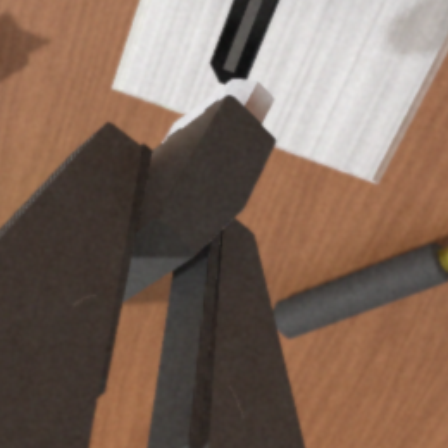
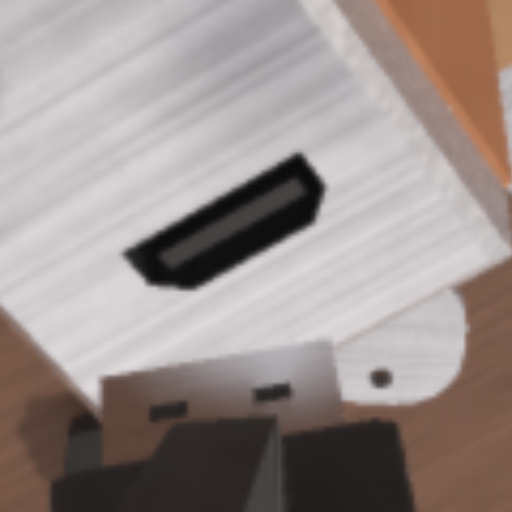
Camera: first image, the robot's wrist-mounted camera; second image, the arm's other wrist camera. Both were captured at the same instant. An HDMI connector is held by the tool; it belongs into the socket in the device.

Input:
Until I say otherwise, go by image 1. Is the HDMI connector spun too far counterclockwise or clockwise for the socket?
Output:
Clockwise
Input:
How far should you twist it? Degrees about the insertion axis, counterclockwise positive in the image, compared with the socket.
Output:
+25.6
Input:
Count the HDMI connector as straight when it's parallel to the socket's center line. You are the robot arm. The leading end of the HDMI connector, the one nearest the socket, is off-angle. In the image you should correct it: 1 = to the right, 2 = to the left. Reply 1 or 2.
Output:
2
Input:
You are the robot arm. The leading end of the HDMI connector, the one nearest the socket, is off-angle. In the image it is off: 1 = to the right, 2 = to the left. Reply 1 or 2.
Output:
1
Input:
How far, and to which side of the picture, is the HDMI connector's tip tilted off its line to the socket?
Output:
8.2° to the right
